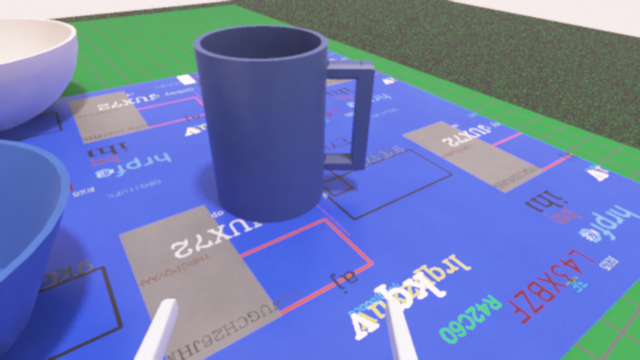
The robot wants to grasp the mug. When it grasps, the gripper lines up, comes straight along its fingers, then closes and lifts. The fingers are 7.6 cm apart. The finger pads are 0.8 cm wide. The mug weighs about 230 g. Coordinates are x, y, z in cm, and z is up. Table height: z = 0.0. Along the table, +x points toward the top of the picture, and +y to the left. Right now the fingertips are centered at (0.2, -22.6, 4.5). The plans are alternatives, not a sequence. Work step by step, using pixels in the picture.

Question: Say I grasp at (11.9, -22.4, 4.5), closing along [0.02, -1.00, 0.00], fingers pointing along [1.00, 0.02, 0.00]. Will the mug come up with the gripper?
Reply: Open fingertips: (232, 145) and (356, 146)
Their height above the table: 4.5 cm
Way in: a finger hits the mug at (228, 160).
Answer: No

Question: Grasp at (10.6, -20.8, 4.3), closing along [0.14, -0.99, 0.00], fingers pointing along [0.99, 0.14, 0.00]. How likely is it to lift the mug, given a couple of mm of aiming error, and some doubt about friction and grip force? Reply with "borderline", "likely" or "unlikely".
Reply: Open fingertips: (199, 161) and (329, 154)
Their height above the table: 4.3 cm
Way in: clear.
The fingers overlap it by 0.9 cm from their tips.
They meet a corner or a slope.
That's too steep for friction to hold.
Answer: unlikely
